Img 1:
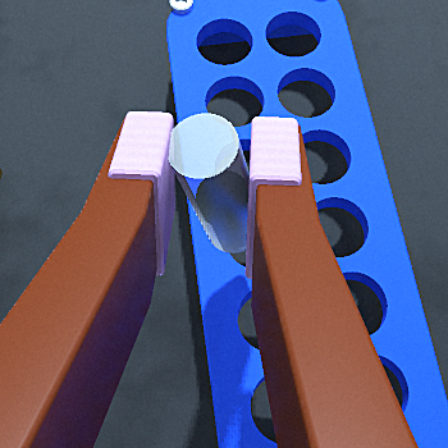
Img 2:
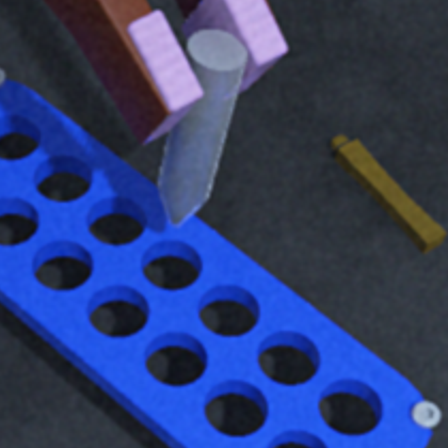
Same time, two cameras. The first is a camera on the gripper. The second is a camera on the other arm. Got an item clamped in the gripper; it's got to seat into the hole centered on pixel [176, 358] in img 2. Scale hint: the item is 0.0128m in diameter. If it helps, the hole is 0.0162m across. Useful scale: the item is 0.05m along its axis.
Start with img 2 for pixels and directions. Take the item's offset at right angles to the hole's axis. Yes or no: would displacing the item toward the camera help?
Yes
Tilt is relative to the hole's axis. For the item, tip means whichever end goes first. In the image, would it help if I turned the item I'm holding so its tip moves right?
Yes
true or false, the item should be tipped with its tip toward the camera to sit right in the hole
false
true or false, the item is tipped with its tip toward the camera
true
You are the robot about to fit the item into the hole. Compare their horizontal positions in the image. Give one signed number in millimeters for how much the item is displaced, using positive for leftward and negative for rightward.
+3.9 mm
